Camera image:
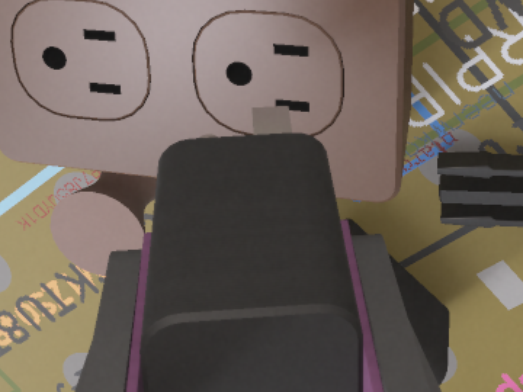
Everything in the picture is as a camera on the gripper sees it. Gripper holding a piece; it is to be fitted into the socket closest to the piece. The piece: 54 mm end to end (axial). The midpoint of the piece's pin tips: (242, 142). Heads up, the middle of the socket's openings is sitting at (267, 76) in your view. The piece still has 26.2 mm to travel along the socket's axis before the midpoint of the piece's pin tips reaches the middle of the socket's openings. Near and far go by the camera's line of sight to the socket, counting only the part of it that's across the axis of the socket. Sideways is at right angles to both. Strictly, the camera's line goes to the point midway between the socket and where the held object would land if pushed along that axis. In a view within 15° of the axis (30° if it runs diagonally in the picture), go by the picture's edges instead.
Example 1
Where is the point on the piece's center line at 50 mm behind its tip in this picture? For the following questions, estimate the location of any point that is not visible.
(253, 380)
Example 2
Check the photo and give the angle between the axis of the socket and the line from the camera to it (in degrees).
32.4 degrees
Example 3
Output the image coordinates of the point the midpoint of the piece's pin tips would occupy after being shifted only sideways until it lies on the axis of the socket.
(234, 149)
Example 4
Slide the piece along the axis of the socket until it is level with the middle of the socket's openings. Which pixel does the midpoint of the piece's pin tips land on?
(273, 69)
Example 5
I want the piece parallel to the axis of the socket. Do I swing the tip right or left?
Right
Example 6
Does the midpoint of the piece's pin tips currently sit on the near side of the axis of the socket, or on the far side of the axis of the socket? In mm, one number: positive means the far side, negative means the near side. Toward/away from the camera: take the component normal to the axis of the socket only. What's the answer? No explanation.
-2.2
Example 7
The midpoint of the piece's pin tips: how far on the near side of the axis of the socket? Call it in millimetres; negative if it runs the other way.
2.2
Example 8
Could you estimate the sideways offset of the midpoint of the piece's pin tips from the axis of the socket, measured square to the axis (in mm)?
2.3 mm
